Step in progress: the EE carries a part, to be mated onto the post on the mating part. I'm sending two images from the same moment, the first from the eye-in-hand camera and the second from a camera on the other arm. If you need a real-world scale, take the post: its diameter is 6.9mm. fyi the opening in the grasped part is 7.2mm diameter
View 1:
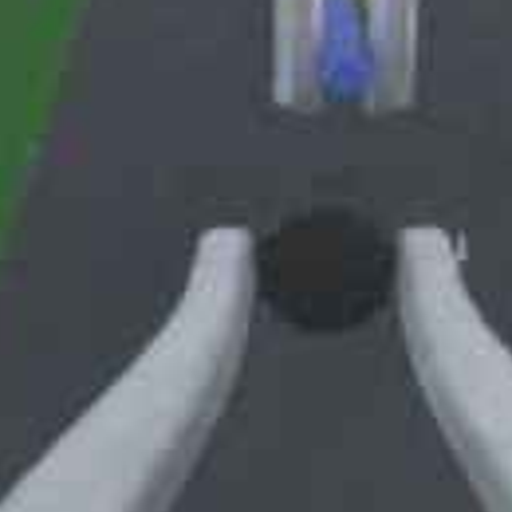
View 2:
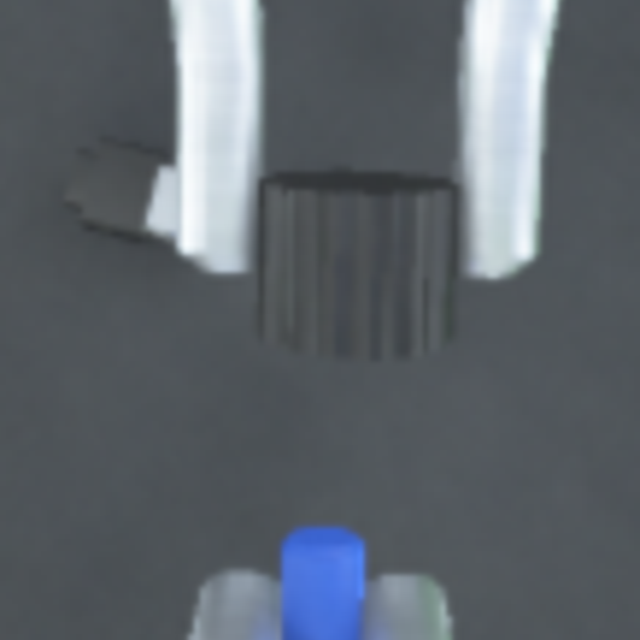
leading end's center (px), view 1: (325, 228)
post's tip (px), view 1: (346, 79)
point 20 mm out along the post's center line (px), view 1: (352, 120)
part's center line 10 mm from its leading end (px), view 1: (325, 258)
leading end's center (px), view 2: (355, 336)
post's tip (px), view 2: (322, 537)
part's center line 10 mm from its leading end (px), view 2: (358, 230)
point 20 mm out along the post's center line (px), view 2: (325, 303)
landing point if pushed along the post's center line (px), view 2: (353, 471)
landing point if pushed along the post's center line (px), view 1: (324, 193)

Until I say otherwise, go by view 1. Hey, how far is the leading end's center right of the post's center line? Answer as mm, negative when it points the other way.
-4.7

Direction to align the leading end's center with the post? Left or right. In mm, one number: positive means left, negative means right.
-4.7

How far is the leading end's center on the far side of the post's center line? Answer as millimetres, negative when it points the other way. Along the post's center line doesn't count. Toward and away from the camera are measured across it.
18.0

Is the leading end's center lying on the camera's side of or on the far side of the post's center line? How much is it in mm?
far side, 18.0 mm

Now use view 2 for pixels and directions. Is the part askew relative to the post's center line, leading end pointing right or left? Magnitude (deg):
left, 1°
